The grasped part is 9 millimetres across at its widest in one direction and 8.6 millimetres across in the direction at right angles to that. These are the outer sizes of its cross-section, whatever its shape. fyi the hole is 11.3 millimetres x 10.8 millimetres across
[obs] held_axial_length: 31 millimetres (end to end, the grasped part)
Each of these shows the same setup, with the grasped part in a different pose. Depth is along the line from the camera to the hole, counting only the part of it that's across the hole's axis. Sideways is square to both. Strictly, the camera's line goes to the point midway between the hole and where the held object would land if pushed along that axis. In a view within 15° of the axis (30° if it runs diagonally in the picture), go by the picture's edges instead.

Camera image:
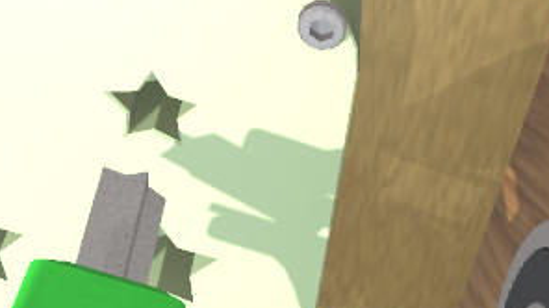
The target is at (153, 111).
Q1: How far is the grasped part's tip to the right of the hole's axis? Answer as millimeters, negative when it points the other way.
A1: 0.0

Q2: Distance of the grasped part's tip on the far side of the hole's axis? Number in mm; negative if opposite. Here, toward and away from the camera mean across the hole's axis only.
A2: 4.5

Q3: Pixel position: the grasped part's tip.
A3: (129, 188)

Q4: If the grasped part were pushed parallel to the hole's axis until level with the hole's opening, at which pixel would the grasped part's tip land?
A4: (145, 135)

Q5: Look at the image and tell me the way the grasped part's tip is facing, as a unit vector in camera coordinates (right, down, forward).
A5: [0.02, -0.83, 0.55]

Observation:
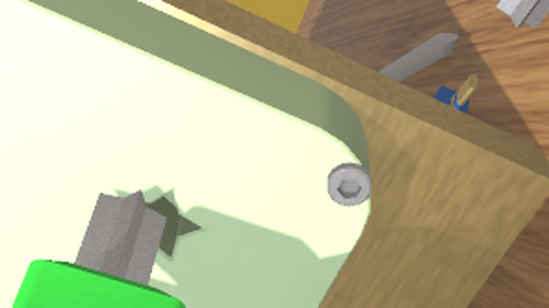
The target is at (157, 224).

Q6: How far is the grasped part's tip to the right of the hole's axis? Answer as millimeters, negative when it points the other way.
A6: -3.9

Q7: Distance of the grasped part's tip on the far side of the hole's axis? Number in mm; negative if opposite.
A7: -2.3

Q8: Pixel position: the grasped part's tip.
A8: (130, 212)

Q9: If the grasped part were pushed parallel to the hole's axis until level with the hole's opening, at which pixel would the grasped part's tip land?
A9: (133, 203)

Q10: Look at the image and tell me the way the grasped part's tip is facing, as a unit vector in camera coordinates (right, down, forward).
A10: [0.00, -0.73, 0.68]

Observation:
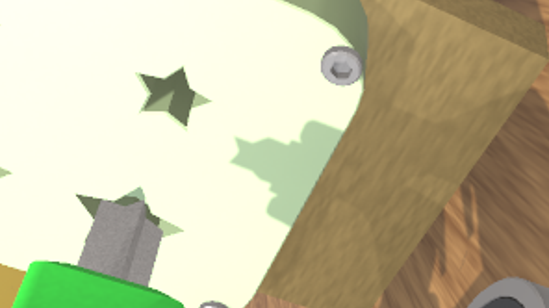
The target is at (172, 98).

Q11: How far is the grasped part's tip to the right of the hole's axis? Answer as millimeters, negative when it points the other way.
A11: -0.6

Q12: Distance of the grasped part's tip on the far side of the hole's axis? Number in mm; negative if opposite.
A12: 1.4

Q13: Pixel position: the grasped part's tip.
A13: (128, 222)

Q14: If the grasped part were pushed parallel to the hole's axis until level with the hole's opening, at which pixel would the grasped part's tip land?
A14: (166, 103)

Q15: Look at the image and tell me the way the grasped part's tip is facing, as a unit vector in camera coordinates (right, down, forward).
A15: [-0.04, -0.66, 0.75]

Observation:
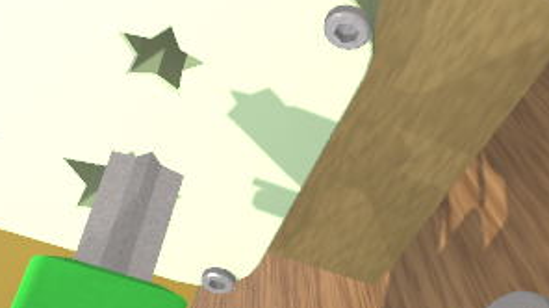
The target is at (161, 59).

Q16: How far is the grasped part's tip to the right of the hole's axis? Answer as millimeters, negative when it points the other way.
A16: 2.4

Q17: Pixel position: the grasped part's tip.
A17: (146, 168)

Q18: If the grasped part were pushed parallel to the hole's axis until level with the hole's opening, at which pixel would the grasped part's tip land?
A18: (179, 62)

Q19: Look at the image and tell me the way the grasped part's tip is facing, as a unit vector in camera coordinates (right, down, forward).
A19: [0.16, -0.90, 0.40]

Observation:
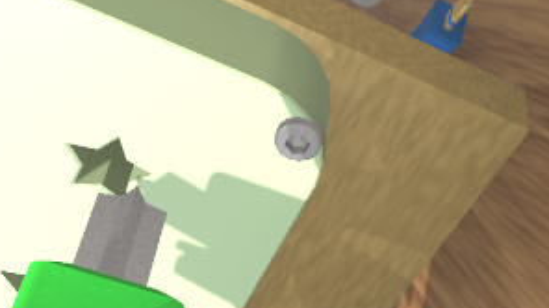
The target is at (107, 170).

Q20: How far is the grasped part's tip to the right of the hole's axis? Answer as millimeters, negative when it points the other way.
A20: 4.5

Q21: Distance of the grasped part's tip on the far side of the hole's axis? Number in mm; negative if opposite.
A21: 0.1

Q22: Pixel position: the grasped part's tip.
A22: (131, 210)

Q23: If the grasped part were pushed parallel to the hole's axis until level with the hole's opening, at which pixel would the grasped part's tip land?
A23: (140, 182)

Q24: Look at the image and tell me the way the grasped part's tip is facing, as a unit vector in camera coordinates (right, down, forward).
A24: [0.00, -0.73, 0.68]

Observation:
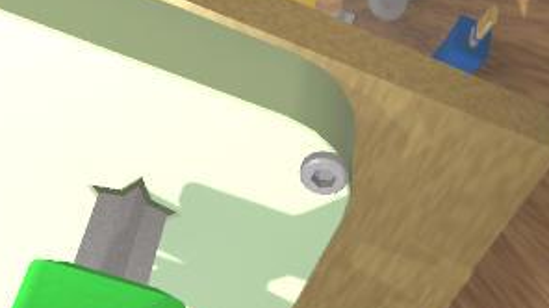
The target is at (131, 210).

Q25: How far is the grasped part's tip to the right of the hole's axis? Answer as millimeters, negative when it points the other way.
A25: 0.0

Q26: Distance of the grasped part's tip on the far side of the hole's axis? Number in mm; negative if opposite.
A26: 0.0

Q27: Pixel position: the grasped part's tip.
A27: (131, 211)

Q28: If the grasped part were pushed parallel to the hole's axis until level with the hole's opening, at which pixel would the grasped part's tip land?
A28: (131, 210)

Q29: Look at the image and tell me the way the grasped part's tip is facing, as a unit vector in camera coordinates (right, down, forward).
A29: [0.00, -0.73, 0.68]

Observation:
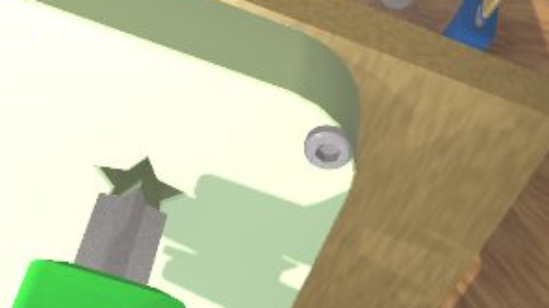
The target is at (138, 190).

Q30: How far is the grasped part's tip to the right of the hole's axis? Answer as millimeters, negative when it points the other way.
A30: -0.1

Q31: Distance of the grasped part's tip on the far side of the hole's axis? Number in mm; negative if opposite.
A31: 1.5

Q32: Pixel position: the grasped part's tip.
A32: (131, 211)

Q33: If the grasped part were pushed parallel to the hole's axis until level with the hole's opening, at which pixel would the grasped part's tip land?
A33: (135, 198)

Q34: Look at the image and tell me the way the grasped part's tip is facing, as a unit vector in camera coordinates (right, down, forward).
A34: [0.00, -0.73, 0.68]

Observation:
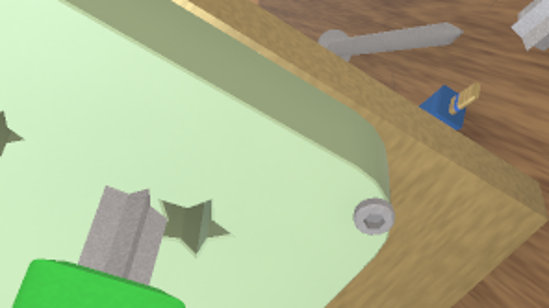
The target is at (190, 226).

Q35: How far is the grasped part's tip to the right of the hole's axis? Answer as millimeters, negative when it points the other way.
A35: -8.3

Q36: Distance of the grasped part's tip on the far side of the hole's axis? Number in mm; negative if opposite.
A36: -8.6

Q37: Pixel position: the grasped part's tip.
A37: (131, 208)

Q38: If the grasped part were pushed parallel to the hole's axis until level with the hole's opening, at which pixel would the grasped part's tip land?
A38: (141, 169)

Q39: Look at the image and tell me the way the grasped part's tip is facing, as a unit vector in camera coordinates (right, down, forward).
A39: [0.00, -0.73, 0.68]
